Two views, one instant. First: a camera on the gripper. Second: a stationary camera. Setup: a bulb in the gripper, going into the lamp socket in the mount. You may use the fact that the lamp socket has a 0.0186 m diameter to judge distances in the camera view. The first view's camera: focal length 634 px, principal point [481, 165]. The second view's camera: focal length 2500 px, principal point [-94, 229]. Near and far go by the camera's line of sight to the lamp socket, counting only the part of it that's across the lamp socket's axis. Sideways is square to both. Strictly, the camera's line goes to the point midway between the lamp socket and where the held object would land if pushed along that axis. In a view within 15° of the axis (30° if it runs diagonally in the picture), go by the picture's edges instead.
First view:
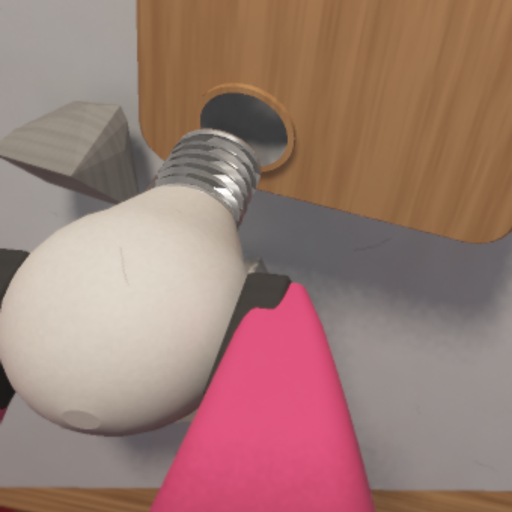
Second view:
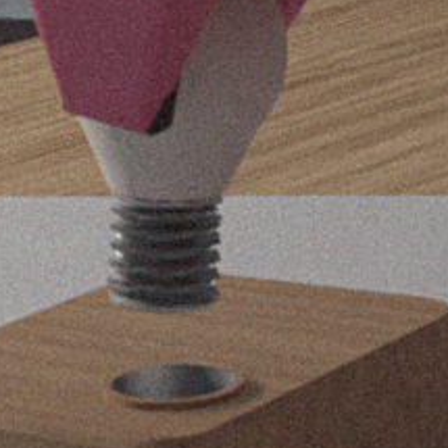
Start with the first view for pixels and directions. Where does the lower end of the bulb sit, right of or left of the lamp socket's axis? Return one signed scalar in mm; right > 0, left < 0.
-0.5
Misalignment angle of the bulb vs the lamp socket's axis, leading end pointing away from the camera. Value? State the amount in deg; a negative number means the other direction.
-3
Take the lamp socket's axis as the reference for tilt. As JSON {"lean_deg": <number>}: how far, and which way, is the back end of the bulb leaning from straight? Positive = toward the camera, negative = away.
{"lean_deg": -3}
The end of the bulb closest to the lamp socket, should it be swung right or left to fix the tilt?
It should be swung right.
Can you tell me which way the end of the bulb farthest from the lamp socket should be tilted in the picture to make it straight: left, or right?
Left
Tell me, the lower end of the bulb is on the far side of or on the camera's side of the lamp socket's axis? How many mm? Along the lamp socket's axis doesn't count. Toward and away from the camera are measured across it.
camera's side, 0.5 mm
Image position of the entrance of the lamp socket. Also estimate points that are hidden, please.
[244, 131]
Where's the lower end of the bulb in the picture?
[219, 161]
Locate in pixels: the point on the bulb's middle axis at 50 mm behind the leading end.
[94, 394]
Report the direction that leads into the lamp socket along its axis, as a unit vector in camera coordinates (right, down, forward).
[0.05, -0.56, 0.83]
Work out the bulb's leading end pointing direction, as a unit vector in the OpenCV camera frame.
[0.01, -0.63, 0.77]
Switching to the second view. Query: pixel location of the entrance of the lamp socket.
[172, 381]
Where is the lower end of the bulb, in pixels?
[162, 300]
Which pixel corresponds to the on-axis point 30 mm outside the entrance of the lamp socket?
[160, 185]
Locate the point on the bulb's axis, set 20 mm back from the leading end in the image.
[167, 168]
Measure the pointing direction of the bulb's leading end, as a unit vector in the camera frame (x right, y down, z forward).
[-0.01, 0.98, 0.22]
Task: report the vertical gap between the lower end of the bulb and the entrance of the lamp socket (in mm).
12.5 mm
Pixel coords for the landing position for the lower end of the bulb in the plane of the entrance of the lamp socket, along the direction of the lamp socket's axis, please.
[167, 381]
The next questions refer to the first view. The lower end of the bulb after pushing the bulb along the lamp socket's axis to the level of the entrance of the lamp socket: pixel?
[242, 128]
